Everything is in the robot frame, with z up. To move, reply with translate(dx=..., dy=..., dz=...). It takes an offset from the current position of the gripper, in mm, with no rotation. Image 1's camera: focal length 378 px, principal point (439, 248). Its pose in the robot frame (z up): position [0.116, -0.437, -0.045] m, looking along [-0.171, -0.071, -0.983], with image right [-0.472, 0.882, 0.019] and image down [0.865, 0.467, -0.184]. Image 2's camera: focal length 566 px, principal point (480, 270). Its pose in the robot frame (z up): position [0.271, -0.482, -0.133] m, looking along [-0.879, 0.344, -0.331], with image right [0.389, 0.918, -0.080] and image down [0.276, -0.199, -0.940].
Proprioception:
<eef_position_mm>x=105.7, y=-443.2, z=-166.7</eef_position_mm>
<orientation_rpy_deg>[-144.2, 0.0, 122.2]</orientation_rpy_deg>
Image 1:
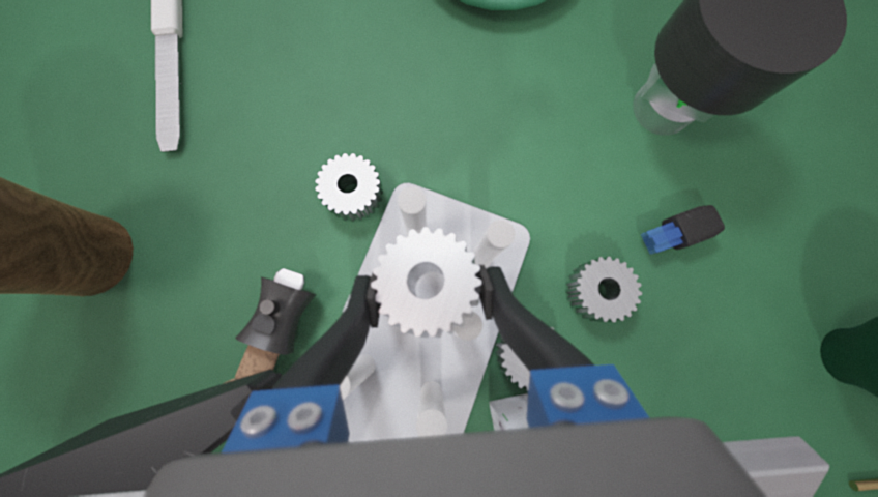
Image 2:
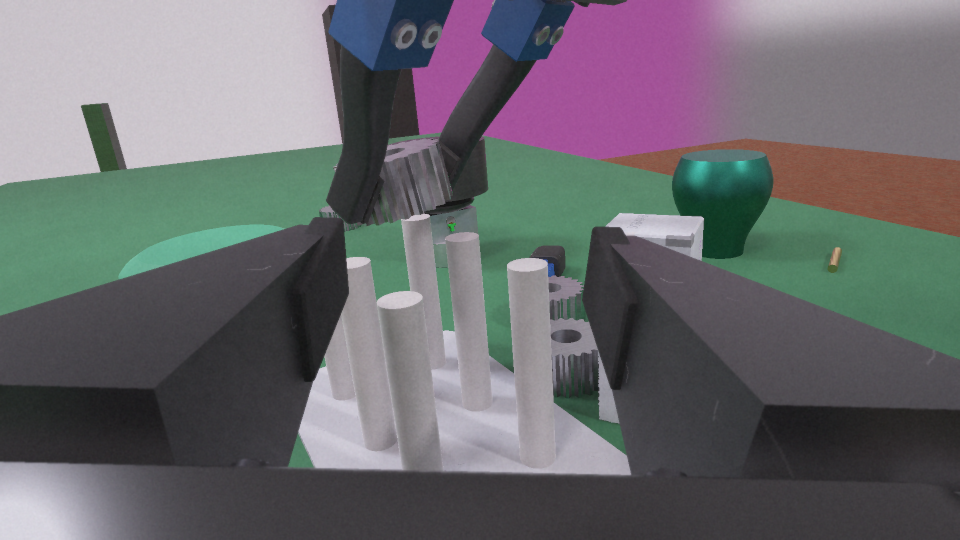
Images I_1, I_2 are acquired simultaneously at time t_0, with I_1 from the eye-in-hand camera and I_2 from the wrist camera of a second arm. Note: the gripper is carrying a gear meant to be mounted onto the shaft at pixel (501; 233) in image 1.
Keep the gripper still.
translate(dx=0.0, dy=0.0, dz=0.0)

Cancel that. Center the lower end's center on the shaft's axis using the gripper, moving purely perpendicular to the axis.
translate(dx=-30.9, dy=12.2, dz=0.0)
